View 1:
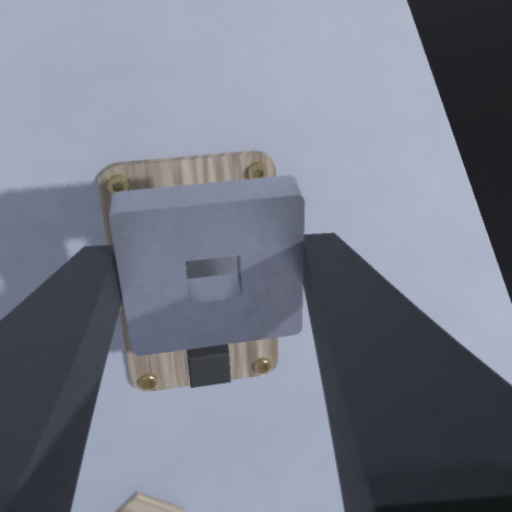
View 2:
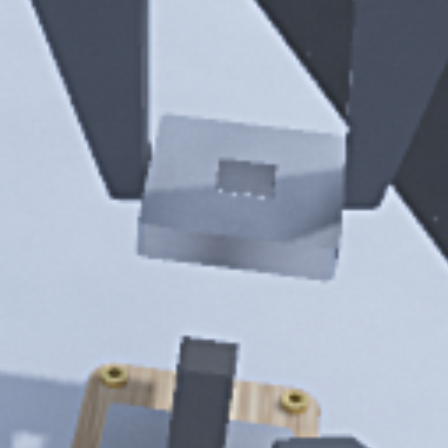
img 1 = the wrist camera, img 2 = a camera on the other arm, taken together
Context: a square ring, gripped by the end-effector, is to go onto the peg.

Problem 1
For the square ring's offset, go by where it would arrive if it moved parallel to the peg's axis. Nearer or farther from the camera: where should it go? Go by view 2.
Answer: nearer
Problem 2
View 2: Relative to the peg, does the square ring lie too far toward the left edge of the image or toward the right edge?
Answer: It lies too far toward the right edge.
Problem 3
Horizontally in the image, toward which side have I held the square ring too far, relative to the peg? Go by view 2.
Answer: The right.
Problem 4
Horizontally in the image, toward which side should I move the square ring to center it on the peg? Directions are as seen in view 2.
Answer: The left.
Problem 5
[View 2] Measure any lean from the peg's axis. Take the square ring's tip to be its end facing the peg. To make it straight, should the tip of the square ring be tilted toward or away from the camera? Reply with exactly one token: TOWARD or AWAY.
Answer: TOWARD
